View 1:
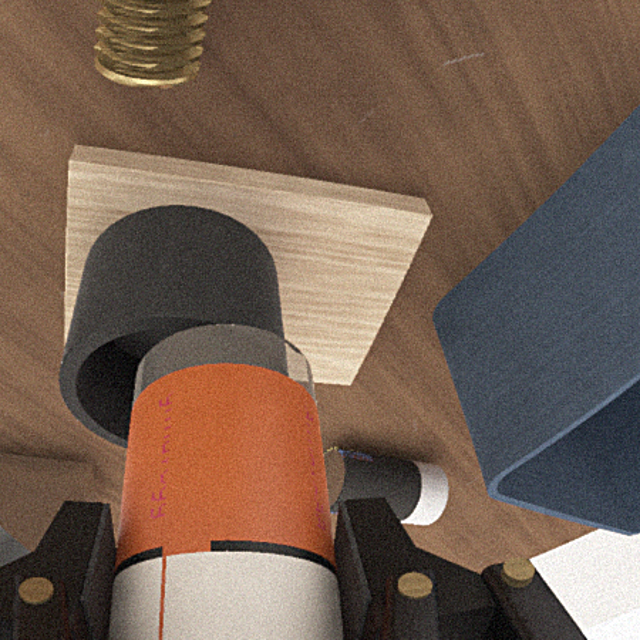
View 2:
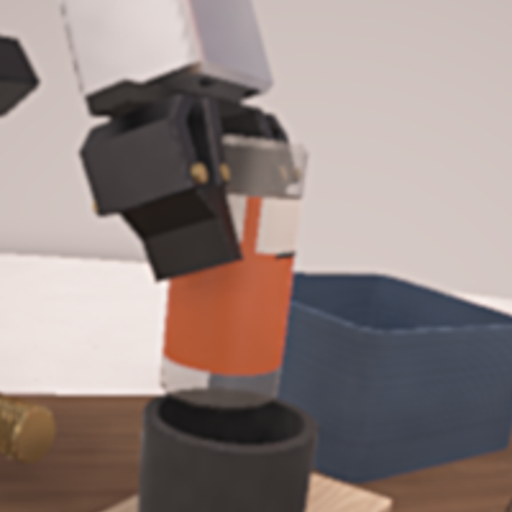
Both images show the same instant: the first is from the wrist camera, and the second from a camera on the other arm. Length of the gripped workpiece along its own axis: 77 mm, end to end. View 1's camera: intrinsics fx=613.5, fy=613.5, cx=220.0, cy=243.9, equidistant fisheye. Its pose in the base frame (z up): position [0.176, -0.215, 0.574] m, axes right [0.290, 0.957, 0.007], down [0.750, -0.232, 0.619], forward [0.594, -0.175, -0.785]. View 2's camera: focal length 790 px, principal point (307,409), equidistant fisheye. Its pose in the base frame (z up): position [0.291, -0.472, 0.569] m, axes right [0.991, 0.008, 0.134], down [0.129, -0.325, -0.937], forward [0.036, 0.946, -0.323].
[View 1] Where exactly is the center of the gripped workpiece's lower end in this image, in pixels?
(224,378)
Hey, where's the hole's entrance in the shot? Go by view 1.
(173,397)
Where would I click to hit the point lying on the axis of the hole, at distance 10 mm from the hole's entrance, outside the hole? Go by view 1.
(171,434)
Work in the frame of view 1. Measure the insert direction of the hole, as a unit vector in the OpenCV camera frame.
[-0.01, -0.62, 0.79]
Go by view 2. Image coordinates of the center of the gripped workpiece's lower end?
(217,392)
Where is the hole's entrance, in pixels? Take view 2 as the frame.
(231,416)
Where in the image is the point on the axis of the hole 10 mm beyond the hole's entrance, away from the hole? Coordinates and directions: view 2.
(234,383)
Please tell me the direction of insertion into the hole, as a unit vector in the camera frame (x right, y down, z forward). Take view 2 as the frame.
[-0.13, 0.94, 0.32]
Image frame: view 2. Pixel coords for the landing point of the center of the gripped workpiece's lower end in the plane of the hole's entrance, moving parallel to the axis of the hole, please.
(217,399)
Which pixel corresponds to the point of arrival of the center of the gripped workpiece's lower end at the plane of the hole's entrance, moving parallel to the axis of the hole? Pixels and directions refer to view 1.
(224,370)
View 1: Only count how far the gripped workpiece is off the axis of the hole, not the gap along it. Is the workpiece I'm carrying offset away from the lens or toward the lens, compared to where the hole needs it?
It's offset toward the lens.
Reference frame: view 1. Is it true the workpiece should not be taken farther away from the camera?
No
